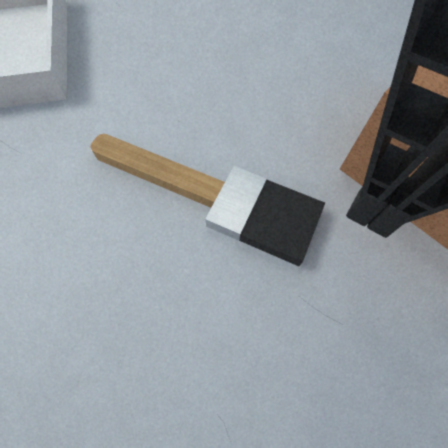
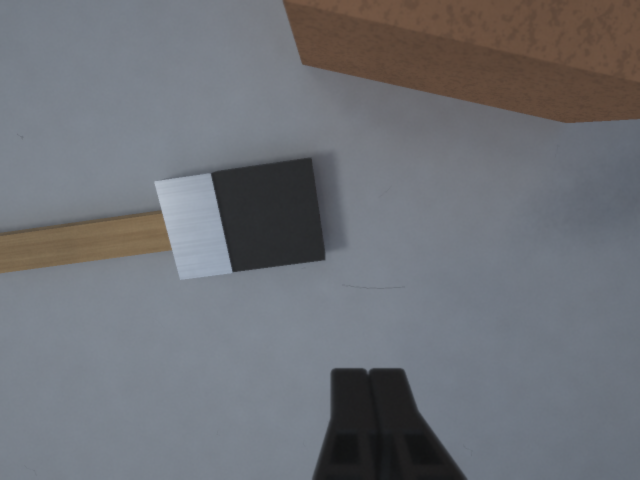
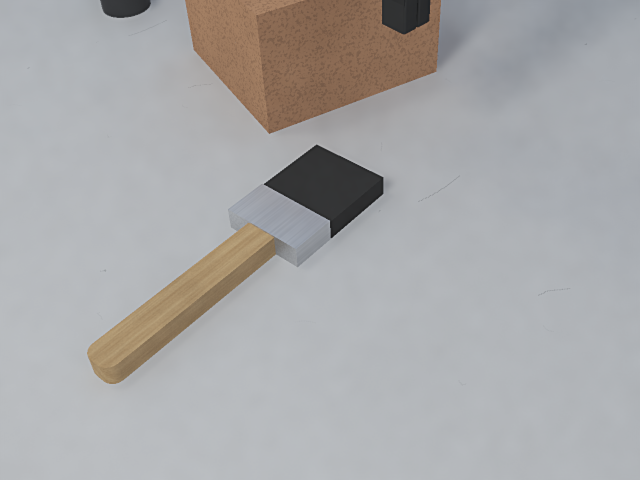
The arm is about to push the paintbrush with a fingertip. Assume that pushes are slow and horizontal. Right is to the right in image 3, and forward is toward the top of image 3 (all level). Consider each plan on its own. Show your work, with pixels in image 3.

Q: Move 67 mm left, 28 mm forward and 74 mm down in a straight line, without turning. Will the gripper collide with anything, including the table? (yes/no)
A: Path of the gripper's tip: (405, 22) to (277, 121)
Height above the table: 102 mm to 28 mm
Nothing is in the way.
Answer: no

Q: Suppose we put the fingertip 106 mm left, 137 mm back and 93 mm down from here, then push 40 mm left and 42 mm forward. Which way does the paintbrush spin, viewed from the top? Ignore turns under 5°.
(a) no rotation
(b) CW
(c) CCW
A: Center of mass: (263, 237)
Path: (176, 391) to (103, 318)
Looking along the push, its line passes 89 mm left of the center of mass.
Pushing on the left turns it clockwise.
Answer: b

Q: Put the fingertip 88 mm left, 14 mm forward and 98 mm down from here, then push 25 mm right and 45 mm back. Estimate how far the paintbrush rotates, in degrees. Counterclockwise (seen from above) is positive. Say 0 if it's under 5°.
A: Center of mass: (263, 237)
Path: (242, 172) to (284, 225)
Looking along the push, its line passes 14 mm left of the center of mass.
Pushing on the left turns it clockwise.
Answer: -15
